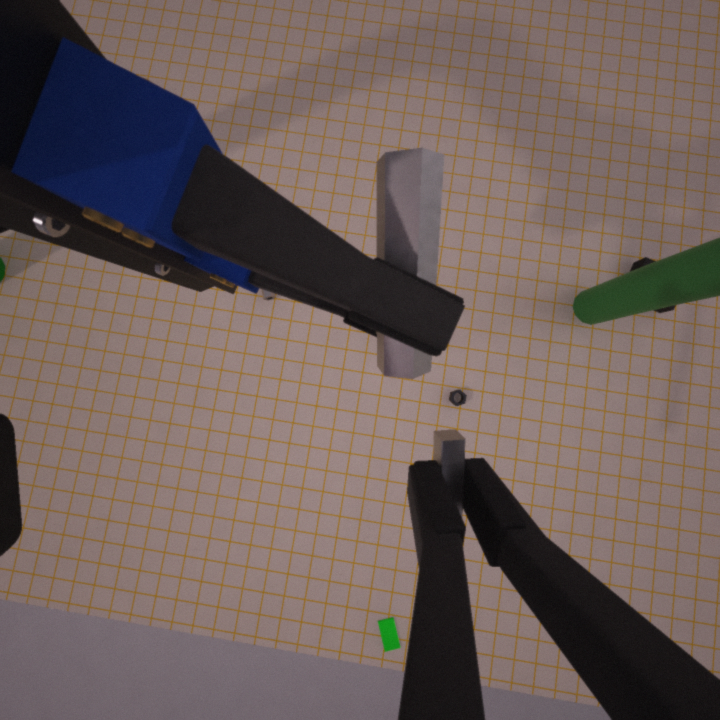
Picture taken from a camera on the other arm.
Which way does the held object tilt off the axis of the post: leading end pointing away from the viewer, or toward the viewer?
Away
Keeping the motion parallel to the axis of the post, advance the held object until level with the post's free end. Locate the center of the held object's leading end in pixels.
[403, 430]
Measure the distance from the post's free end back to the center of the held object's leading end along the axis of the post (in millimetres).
17.0 mm
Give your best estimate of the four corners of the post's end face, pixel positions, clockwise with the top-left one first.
[433, 430], [455, 429], [466, 439], [441, 441]
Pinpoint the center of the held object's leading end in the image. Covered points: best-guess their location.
[403, 369]
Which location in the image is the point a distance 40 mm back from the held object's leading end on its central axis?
[408, 198]
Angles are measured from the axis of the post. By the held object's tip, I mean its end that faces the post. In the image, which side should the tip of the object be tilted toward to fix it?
Right
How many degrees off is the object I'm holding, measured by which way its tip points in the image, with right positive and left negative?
-2°
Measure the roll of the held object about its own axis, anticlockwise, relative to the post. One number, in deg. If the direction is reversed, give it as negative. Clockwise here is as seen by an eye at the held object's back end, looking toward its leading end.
+5
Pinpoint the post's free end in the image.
[449, 434]
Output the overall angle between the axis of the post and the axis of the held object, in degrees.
9°
